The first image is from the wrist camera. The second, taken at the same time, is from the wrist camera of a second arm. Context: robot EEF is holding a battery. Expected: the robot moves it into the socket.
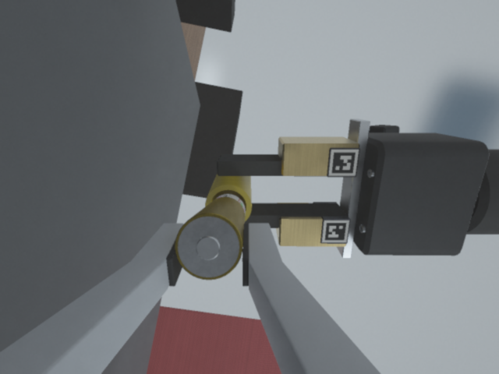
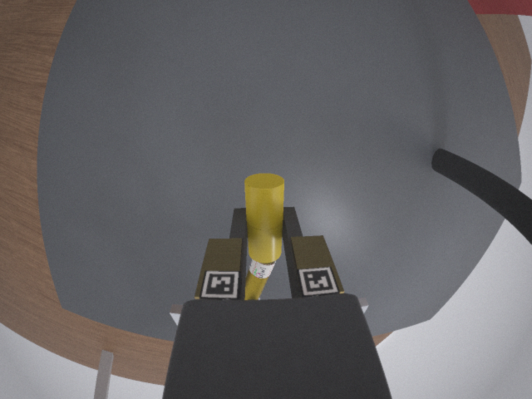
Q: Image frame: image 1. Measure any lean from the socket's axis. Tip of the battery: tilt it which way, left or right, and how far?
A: 3° to the left
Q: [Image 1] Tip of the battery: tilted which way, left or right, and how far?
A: 3° to the right
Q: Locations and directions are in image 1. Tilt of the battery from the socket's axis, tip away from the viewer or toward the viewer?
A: Away
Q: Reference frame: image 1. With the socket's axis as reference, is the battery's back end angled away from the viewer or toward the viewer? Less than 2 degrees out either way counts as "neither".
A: Toward
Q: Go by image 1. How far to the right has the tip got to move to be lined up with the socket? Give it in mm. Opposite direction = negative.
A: -0.2
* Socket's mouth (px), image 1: [228, 206]
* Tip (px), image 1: [227, 211]
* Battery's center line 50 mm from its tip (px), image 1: [215, 233]
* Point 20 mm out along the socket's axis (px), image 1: [225, 224]
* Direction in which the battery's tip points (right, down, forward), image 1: [0.00, -0.03, 1.00]
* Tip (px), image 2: [265, 256]
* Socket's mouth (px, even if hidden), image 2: [264, 251]
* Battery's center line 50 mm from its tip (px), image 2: [250, 293]
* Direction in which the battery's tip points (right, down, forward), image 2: [0.27, -0.86, -0.44]
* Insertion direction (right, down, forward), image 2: [-0.01, -0.88, -0.47]
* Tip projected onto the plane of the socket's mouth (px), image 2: [265, 251]
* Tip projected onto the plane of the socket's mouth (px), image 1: [228, 207]
